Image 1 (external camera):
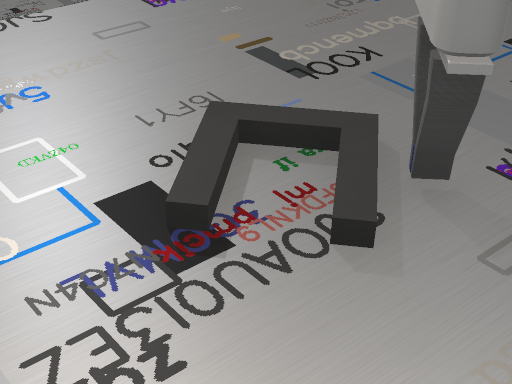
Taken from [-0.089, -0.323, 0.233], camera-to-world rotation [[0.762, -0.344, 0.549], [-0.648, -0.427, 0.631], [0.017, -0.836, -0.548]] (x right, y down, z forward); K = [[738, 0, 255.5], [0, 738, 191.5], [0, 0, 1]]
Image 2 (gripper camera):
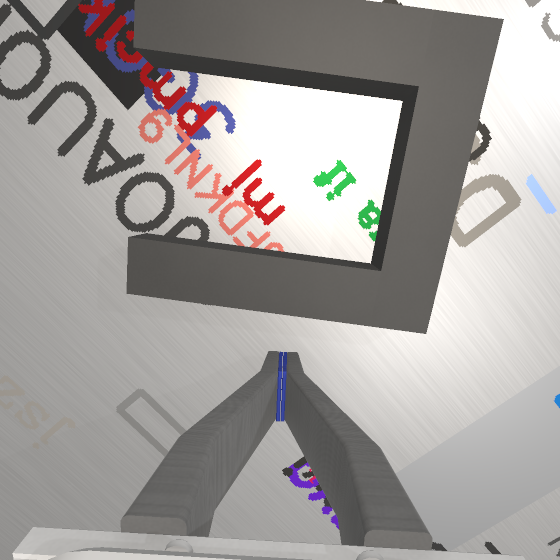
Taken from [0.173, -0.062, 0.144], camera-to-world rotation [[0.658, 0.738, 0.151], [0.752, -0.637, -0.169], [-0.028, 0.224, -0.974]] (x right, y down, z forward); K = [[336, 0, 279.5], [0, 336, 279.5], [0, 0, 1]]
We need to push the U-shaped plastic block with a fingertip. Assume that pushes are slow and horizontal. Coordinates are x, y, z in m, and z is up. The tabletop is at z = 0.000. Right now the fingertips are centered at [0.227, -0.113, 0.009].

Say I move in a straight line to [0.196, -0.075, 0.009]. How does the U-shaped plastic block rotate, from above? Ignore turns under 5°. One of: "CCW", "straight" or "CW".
straight

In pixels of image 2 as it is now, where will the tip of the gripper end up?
[301, 267]

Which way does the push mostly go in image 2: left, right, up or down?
up
